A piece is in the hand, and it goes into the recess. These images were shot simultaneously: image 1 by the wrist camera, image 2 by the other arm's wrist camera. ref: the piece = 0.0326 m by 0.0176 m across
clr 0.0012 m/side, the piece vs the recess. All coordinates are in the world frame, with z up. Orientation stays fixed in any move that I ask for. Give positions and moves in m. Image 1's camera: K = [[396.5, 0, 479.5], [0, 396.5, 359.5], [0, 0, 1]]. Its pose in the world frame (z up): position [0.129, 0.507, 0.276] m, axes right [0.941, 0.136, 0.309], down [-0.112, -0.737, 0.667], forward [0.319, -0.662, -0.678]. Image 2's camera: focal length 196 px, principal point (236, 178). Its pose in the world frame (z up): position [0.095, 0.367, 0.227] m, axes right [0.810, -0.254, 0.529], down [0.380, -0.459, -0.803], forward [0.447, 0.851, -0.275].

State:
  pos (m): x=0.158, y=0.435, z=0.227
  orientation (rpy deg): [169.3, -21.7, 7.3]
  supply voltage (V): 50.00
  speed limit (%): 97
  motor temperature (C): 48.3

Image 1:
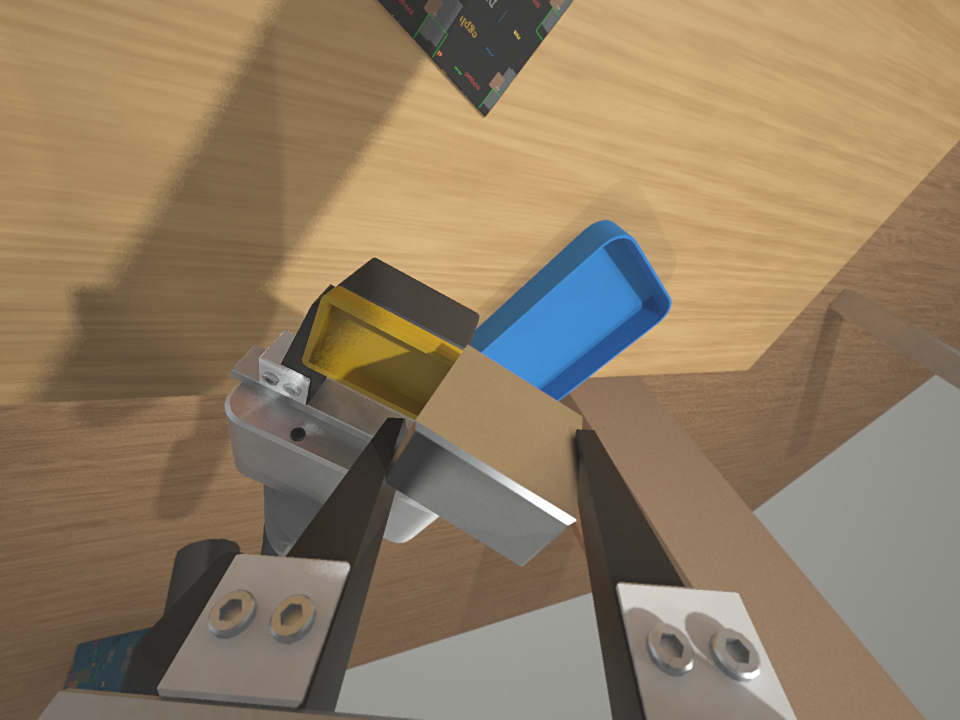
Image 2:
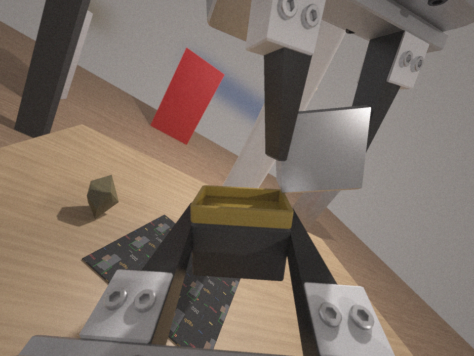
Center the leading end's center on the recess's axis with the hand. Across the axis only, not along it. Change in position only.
x=-0.031, y=0.000, z=-0.016
